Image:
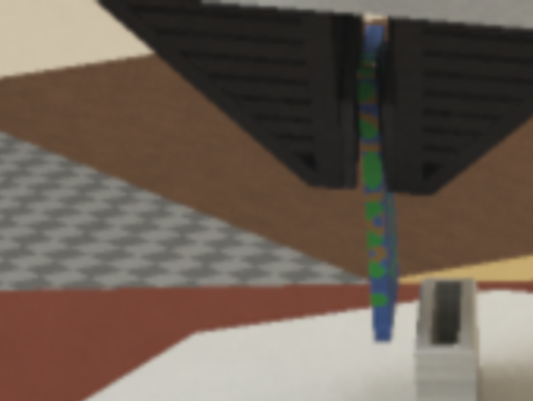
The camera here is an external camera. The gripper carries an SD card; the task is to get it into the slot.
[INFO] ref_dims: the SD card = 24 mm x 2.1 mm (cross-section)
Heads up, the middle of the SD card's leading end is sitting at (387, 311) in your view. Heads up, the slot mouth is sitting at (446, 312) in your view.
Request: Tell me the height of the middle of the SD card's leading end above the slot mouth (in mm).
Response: 0.1
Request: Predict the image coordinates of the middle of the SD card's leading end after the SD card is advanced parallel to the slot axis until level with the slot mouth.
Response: (387, 313)
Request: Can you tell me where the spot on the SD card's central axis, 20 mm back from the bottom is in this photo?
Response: (377, 148)
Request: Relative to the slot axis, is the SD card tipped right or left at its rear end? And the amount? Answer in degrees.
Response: 0 degrees
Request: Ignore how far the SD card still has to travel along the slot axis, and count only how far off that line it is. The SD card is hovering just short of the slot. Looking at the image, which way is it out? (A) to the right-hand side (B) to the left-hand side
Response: B
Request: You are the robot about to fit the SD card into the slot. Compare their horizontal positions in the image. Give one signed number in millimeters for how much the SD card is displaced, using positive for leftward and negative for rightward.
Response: +7.3 mm
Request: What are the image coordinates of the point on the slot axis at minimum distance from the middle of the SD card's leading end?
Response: (446, 310)
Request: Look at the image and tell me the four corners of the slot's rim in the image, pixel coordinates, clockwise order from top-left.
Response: (435, 281), (461, 281), (459, 344), (429, 345)
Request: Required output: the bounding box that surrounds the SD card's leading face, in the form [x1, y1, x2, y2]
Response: [373, 282, 399, 343]
